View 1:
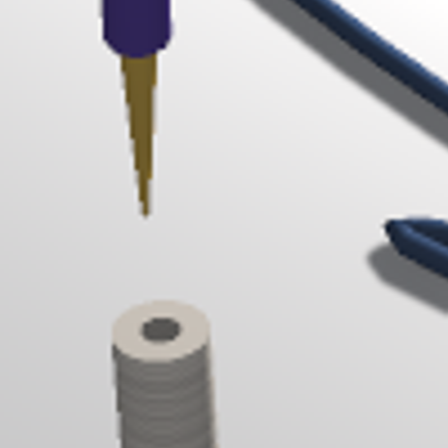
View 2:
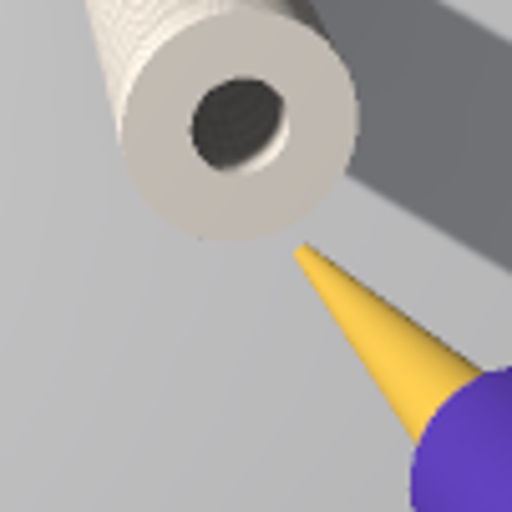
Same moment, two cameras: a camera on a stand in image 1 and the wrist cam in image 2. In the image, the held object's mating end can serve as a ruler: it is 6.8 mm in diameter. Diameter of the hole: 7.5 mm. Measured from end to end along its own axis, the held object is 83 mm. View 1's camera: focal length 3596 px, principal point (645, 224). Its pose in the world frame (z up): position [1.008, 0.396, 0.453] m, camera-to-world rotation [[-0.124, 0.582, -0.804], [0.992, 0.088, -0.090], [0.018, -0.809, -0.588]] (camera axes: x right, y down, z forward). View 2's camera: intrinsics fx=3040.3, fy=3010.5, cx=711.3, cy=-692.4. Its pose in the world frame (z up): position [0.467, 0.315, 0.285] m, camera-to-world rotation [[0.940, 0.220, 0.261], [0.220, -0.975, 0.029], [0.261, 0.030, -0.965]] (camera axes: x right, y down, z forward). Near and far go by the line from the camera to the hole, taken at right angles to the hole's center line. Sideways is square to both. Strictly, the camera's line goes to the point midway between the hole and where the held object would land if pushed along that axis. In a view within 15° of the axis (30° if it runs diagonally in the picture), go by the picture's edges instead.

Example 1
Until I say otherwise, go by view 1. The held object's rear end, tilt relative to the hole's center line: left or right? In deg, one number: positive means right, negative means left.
1.3

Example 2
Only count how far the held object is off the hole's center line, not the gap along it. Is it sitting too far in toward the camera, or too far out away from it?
Too far in toward the camera

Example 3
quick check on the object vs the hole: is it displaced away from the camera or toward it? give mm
toward the camera, 1.3 mm

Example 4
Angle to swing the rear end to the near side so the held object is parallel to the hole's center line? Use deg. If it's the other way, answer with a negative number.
-8.1

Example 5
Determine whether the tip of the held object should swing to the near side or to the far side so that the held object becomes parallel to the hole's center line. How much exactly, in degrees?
8.1 deg to the near side
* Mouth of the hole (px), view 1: (160, 330)
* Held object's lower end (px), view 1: (145, 214)
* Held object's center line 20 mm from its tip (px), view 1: (141, 130)
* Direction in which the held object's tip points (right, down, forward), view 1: [-0.06, 0.72, 0.69]
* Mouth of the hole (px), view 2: (240, 126)
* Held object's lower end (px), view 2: (304, 254)
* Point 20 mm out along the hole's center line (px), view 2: (272, 209)
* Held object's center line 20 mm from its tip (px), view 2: (392, 346)
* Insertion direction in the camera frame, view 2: [-0.26, -0.03, 0.96]
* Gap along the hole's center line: 26.9 mm
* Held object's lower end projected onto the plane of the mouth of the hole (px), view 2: (258, 137)
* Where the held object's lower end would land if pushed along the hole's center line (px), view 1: (155, 335)
